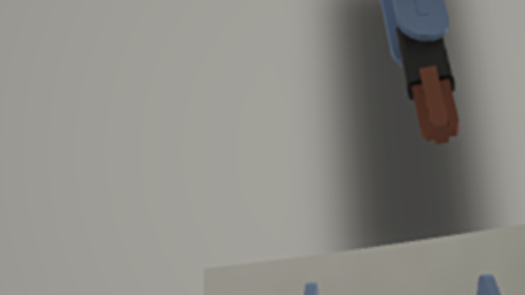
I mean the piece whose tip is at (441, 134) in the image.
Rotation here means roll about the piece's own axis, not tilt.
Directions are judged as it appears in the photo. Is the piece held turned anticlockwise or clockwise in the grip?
anticlockwise

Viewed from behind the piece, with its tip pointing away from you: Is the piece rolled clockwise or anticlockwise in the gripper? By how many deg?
clockwise, 16°

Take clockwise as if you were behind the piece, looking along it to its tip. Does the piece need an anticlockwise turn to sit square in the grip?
yes

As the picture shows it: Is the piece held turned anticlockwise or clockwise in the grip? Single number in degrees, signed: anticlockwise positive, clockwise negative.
16
